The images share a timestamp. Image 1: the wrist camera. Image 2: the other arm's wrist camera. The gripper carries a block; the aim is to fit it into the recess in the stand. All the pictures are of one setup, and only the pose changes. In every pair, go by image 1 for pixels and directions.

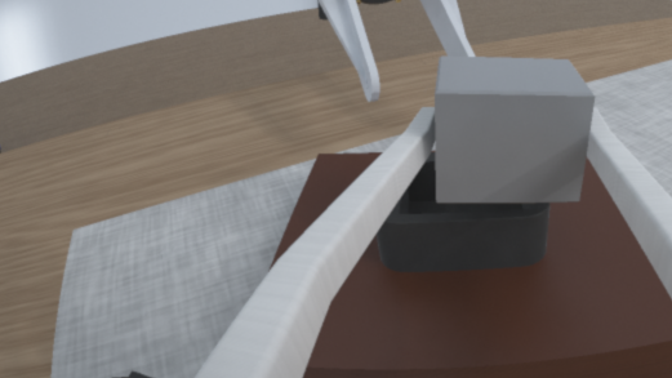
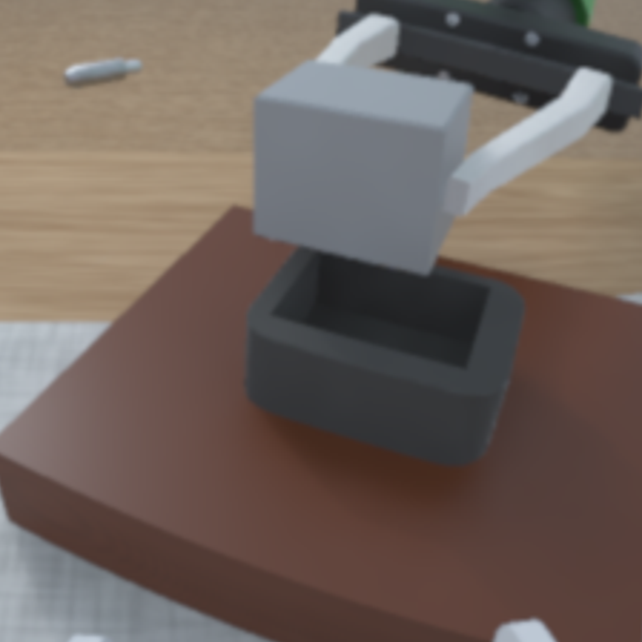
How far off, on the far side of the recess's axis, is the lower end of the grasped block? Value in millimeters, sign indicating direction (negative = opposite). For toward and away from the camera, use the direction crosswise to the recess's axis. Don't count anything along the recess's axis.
-13.8
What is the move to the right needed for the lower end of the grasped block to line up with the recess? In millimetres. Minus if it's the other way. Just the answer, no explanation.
-15.0
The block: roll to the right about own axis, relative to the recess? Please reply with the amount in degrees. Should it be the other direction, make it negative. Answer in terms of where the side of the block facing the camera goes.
-1.4
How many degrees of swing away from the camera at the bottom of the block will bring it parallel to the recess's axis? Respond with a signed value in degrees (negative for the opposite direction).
0.3
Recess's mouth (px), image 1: (465, 184)
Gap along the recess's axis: 12.0 mm

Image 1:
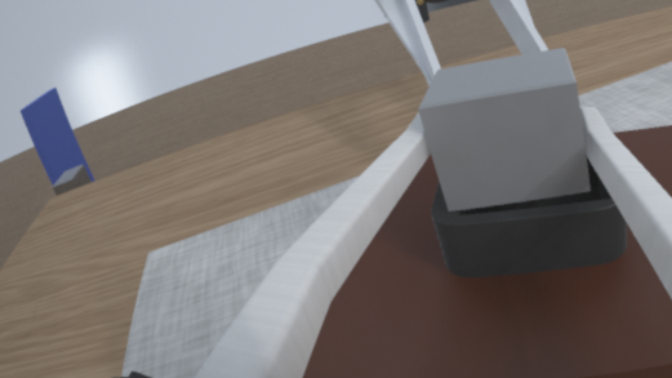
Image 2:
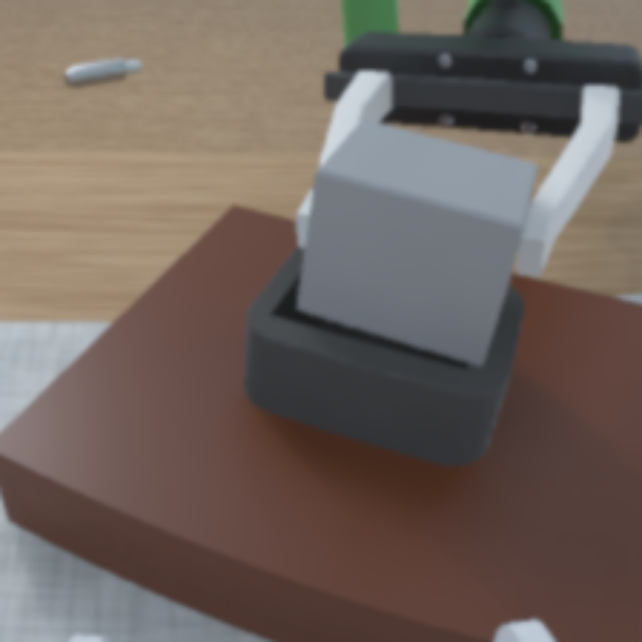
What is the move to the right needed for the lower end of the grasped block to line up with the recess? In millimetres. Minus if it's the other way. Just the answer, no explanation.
5.2
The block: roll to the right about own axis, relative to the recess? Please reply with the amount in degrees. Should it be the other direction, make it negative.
0.0
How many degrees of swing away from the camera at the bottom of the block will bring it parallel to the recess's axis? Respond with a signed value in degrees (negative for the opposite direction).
0.3
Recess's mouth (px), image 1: (533, 177)
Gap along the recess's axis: 1.2 mm
